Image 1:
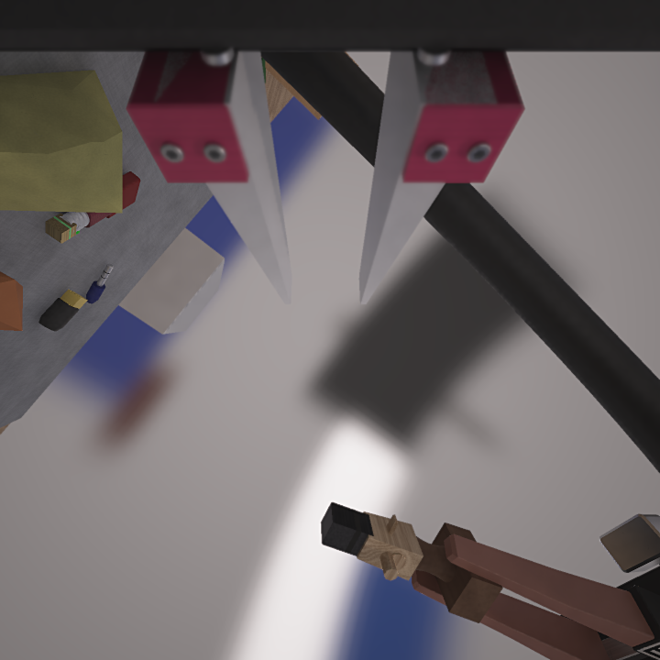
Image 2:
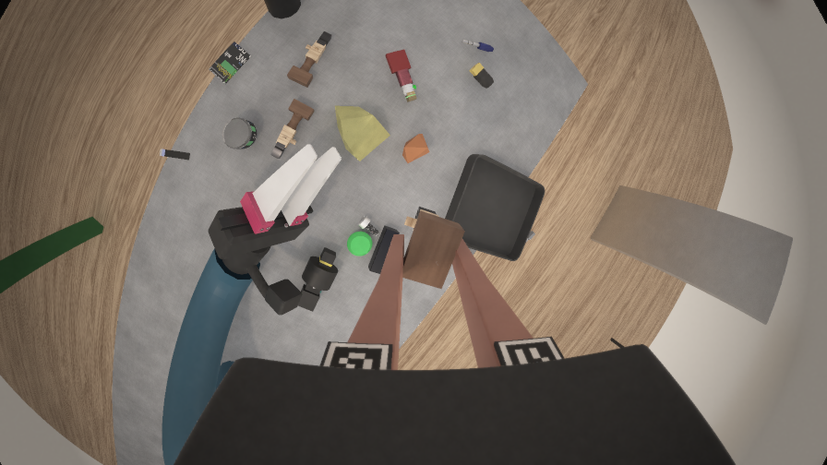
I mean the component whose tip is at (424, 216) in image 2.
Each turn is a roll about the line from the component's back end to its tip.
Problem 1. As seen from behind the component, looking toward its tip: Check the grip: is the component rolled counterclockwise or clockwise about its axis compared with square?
clockwise

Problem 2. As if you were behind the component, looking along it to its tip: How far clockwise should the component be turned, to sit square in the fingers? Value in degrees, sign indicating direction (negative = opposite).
-18
